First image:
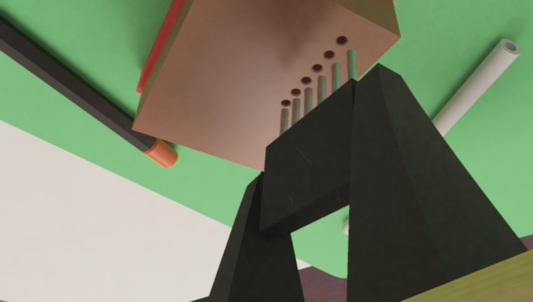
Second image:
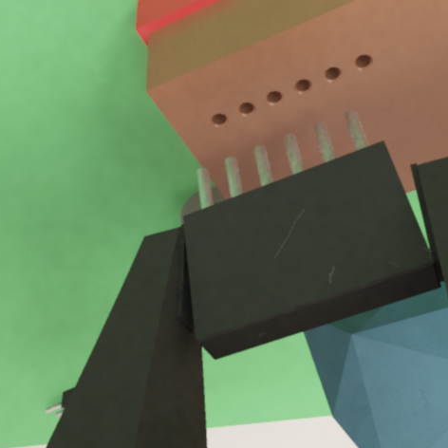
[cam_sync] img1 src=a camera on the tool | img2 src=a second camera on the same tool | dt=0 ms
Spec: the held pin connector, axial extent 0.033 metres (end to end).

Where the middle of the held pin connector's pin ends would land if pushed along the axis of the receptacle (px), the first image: (313, 60)
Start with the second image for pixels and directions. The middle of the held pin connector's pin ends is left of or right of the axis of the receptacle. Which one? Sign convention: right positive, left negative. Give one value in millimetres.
-3.6
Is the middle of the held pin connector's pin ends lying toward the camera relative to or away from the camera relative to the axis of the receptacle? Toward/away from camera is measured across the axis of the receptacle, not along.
Away
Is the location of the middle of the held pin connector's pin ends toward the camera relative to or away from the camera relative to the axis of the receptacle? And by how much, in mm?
Away, 3.3 mm
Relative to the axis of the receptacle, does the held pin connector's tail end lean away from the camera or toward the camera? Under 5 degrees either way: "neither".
neither
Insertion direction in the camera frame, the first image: [0.03, -0.81, 0.58]
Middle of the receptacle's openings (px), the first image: (311, 74)
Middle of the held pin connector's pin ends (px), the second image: (274, 144)
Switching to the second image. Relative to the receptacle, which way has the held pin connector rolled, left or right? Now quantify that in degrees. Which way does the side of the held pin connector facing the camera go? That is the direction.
Right, 3.1 degrees
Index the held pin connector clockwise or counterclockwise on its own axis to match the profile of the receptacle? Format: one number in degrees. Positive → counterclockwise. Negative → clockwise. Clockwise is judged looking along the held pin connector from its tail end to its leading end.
3.1
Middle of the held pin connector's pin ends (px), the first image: (315, 84)
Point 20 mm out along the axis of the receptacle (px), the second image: (304, 181)
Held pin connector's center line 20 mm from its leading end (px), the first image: (314, 156)
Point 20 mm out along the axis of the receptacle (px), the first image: (314, 137)
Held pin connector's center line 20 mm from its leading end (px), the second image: (298, 238)
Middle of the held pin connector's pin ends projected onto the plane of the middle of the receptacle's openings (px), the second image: (269, 111)
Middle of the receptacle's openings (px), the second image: (288, 92)
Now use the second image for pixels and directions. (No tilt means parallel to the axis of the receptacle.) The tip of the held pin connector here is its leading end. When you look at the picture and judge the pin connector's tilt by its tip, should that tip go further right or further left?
The tip should go further right.
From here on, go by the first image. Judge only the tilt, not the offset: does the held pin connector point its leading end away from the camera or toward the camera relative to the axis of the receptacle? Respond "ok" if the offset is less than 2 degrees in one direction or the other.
Toward
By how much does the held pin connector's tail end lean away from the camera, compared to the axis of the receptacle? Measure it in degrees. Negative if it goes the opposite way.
3.3
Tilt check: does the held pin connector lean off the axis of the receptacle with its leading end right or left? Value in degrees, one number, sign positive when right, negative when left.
2.7
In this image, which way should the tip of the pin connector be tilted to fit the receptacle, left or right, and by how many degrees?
Left, 2.7 degrees
